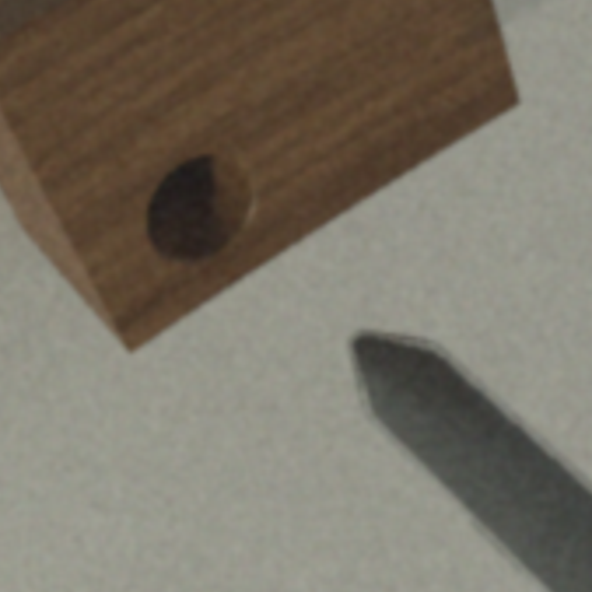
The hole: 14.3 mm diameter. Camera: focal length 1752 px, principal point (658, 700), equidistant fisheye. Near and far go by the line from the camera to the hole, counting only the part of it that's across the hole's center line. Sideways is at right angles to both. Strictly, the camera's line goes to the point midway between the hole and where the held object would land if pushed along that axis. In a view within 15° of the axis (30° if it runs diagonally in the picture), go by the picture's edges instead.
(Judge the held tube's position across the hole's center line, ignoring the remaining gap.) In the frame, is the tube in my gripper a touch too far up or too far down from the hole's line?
up
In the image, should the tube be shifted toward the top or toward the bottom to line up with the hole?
Toward the bottom
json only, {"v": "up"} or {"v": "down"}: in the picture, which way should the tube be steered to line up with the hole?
{"v": "down"}
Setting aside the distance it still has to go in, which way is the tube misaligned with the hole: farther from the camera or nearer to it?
Farther
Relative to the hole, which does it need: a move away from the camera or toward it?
toward
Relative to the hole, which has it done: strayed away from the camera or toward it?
away
